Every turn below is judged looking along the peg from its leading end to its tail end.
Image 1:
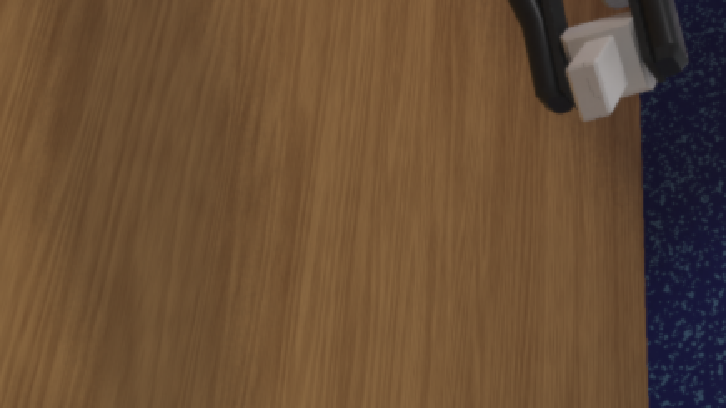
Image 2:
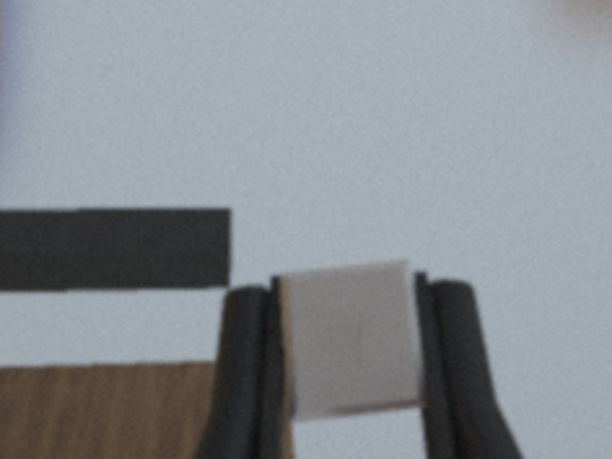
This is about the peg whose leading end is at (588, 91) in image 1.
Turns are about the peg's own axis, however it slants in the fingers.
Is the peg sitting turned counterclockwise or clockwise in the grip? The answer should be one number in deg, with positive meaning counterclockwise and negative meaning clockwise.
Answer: -4.3

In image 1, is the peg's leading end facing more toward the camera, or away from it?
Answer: toward
